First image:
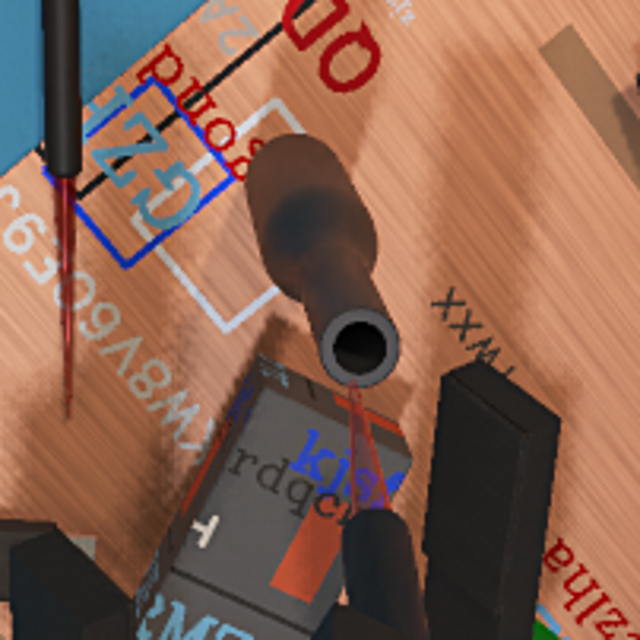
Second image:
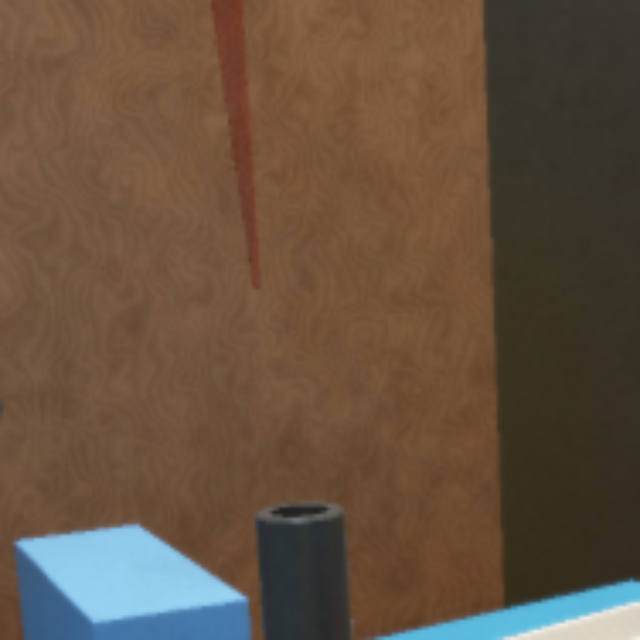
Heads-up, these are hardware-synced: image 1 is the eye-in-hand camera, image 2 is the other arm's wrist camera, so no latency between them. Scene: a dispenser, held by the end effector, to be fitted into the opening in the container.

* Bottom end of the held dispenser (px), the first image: (353, 382)
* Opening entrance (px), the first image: (360, 348)
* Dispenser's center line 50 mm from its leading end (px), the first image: (374, 529)
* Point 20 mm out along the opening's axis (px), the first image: (373, 381)
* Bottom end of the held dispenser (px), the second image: (257, 288)
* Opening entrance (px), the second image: (299, 510)
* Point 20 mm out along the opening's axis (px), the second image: (290, 362)
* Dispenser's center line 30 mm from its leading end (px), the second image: (231, 51)
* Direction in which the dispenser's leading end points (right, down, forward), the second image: [0.11, 0.95, 0.29]
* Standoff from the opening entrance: 29.9 mm
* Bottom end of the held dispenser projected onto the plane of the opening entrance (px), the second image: (272, 509)
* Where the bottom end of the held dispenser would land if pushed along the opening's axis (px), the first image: (334, 332)
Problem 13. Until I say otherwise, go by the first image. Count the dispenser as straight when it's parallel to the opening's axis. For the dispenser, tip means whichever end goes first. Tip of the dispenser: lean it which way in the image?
Left
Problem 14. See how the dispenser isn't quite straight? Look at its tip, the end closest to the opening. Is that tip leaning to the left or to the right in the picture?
Right
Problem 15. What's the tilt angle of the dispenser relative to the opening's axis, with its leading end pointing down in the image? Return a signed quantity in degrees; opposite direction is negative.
-4.7
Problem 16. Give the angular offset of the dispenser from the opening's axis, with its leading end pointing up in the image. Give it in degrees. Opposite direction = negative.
4.7
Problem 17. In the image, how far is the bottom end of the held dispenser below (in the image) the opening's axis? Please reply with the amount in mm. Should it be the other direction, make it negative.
-2.4
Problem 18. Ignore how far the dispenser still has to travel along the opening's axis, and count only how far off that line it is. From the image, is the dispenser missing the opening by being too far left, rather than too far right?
Yes
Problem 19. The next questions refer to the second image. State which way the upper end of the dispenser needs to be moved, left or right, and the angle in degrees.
Right, 2.2 degrees
